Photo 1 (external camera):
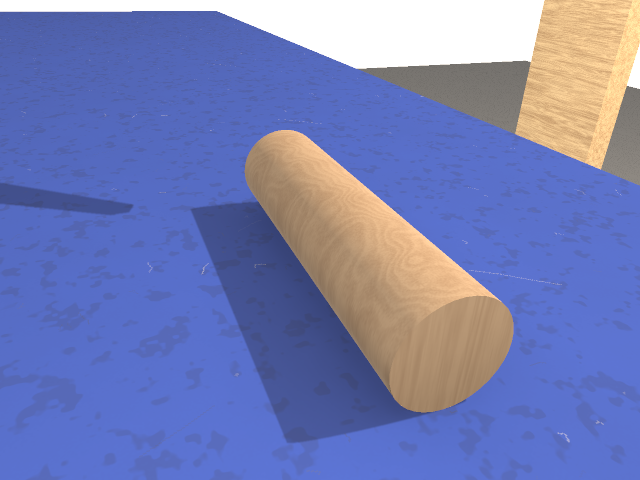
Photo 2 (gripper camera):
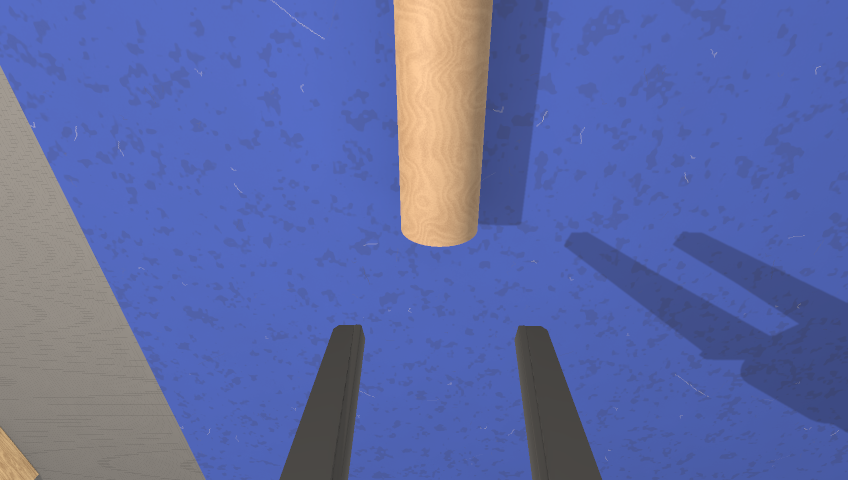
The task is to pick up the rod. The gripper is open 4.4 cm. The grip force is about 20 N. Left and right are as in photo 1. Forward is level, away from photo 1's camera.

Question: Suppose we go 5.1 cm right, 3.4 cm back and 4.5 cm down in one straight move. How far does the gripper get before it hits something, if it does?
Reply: All the way
